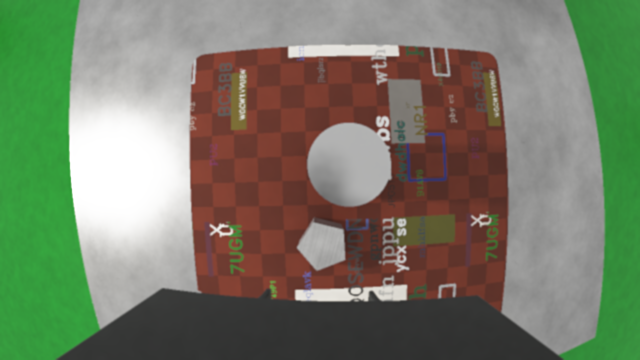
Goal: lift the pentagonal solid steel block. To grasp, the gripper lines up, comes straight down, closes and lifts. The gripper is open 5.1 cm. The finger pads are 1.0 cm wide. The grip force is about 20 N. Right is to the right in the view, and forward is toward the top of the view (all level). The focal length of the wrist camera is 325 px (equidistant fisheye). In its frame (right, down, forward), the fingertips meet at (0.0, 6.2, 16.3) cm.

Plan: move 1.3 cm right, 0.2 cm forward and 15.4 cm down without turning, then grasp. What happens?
A finger hits the pentagonal solid steel block on the way in.

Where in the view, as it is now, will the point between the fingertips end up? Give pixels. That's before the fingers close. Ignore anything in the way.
(334, 240)

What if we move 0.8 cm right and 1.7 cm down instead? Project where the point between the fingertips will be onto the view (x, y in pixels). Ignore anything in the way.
(334, 288)

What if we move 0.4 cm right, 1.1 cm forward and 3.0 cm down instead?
(327, 263)

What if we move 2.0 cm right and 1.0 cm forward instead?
(358, 279)

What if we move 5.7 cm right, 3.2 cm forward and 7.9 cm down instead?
(396, 219)

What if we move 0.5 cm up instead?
(319, 301)

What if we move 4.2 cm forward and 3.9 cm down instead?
(320, 212)

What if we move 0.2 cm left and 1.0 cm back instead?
(315, 315)

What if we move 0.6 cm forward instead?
(319, 288)
